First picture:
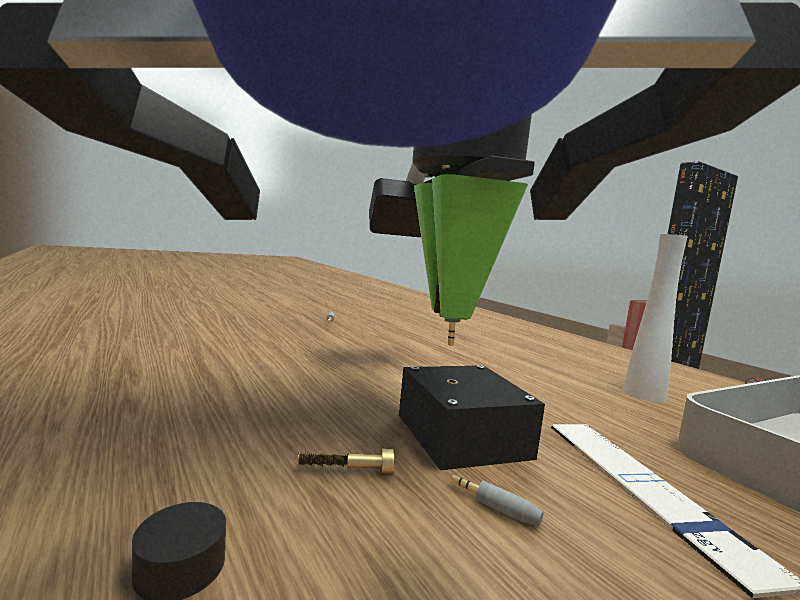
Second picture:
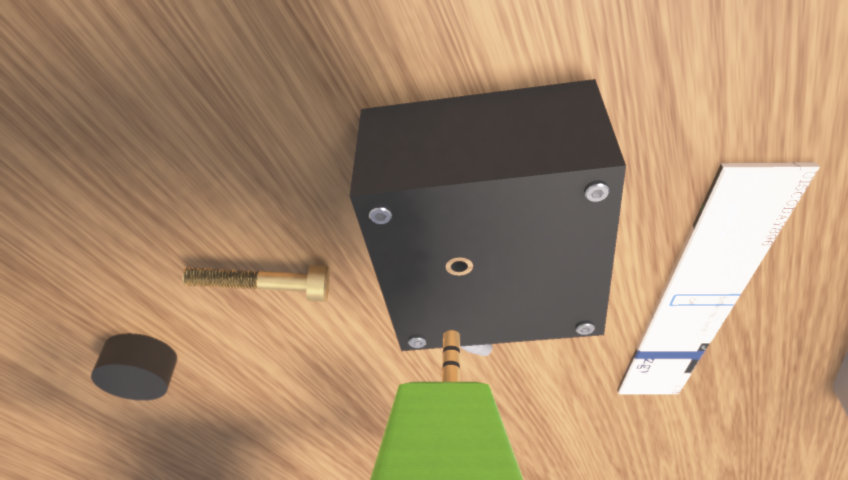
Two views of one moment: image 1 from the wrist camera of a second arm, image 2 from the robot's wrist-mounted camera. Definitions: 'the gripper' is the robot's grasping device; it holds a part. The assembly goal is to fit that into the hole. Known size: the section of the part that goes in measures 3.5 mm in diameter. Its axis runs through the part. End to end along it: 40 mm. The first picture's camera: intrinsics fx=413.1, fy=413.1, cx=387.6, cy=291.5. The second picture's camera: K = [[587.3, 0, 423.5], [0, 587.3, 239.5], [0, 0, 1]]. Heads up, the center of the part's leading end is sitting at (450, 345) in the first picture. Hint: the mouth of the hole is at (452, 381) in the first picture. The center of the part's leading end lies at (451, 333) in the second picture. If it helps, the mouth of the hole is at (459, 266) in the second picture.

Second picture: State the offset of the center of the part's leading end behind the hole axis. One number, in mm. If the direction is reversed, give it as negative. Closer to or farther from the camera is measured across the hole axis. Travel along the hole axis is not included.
-2.8
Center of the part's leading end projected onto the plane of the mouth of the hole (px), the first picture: (446, 379)
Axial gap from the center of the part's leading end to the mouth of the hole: 20.5 mm

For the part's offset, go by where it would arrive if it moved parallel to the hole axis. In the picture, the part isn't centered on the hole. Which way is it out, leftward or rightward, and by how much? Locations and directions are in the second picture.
Leftward, 2.3 mm

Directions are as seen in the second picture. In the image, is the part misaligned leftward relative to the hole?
Yes
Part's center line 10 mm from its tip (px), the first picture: (451, 327)
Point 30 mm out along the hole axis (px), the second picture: (464, 380)
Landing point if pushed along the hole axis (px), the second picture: (449, 259)
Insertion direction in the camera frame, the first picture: [-0.09, 0.99, 0.14]
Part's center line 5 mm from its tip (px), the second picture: (451, 353)

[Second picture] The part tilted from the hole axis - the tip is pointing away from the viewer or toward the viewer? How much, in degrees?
Away, 1°

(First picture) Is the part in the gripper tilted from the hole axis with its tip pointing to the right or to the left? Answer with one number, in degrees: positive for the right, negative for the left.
3

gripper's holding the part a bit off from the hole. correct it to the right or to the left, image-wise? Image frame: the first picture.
to the right

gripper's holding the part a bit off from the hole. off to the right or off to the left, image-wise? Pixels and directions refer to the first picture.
to the left
